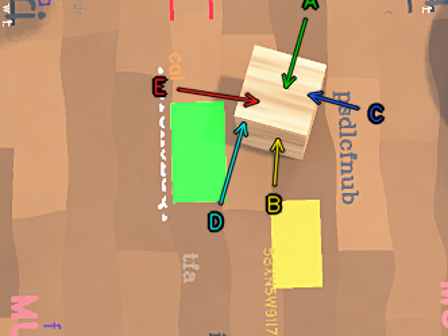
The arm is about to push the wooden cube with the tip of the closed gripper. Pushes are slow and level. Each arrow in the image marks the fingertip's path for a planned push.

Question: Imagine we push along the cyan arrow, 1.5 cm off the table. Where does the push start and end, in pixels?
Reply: From (220, 203) to (243, 123)

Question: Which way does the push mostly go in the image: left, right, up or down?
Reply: up

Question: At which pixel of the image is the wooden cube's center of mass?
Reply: (280, 106)

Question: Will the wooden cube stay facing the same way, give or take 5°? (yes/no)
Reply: no
